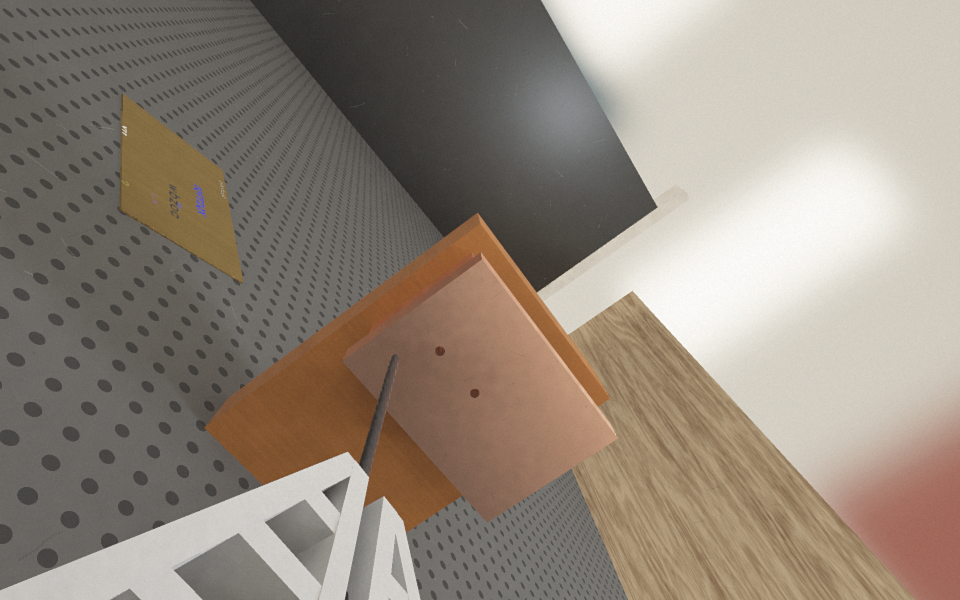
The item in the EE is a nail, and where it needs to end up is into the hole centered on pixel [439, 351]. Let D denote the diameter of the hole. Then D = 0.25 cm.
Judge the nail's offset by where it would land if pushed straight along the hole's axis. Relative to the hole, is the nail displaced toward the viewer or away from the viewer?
Toward the viewer

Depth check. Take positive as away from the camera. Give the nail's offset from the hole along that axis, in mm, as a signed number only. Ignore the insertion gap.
-3.4
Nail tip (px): (396, 353)
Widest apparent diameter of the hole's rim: 10 px
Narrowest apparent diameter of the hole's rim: 9 px
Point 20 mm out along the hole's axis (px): (437, 388)
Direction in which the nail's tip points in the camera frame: [-0.03, -0.30, 0.95]
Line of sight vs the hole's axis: 23°
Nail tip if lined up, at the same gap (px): (438, 374)
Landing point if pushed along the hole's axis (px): (401, 332)
